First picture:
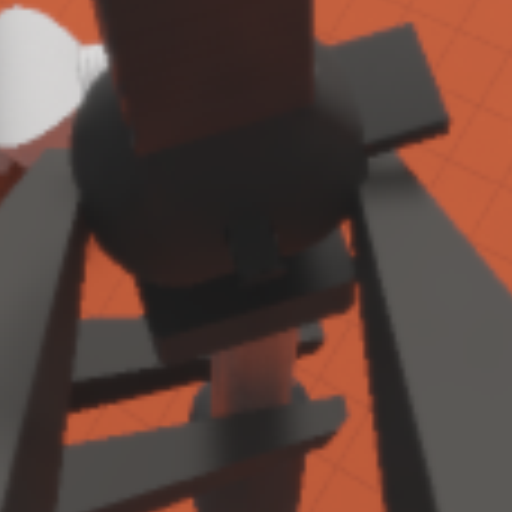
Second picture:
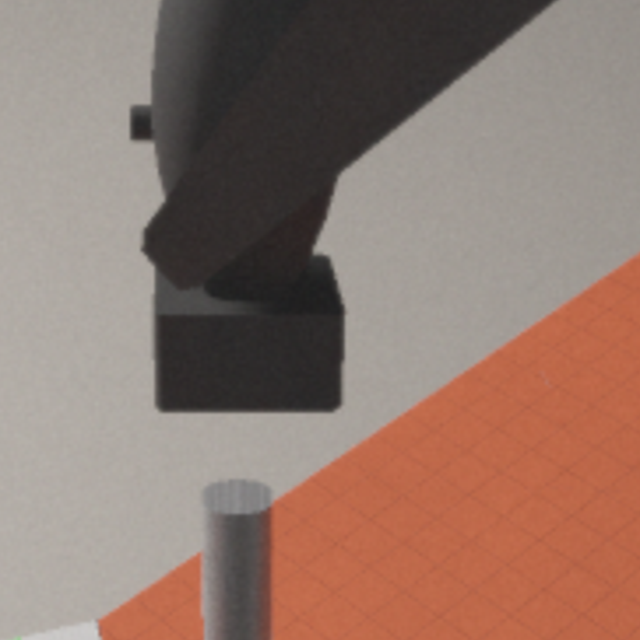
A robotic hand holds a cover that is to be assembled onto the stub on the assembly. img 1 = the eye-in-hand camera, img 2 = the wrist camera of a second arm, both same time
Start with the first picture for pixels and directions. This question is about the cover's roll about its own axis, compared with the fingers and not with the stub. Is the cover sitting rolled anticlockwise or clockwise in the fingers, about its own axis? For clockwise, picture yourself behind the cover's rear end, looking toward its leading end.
anticlockwise
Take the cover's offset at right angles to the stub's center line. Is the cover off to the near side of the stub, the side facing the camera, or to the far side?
near
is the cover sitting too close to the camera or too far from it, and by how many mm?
too close to the camera, 1.4 mm
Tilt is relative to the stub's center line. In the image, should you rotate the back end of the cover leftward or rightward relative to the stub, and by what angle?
Rightward, 2.8°
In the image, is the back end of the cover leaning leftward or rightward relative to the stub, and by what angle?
Leftward, 2.8°
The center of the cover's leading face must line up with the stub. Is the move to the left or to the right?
right
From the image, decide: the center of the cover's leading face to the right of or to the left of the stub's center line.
left
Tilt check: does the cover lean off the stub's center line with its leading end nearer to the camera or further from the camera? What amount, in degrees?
1.1 degrees further
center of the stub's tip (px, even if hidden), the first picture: (255, 290)
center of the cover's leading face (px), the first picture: (233, 259)
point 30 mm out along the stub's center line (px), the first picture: (261, 160)
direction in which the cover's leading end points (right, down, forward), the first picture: [0.08, 0.44, 0.89]
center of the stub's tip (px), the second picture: (237, 496)
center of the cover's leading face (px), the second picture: (245, 377)
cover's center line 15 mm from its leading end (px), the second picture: (246, 199)
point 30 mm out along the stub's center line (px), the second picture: (237, 151)
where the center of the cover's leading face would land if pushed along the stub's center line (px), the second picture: (245, 506)
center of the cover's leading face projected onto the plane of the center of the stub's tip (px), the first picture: (232, 304)
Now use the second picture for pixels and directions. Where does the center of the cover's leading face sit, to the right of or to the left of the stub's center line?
right
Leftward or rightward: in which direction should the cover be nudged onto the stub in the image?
Leftward
